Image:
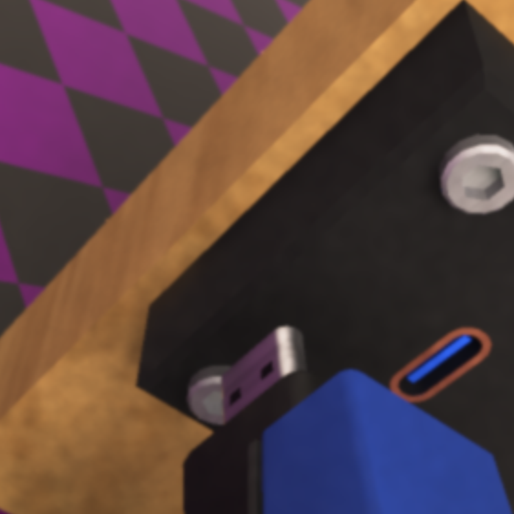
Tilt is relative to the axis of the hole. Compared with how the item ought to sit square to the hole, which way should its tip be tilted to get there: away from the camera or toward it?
Away from the camera
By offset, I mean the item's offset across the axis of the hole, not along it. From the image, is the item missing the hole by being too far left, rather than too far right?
Yes
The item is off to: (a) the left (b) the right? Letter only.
a
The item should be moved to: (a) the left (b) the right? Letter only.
b
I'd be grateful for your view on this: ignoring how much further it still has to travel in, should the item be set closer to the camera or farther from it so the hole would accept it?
farther
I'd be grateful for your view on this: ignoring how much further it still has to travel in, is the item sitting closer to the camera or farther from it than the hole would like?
closer
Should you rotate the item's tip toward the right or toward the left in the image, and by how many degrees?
Toward the right, 4.8°
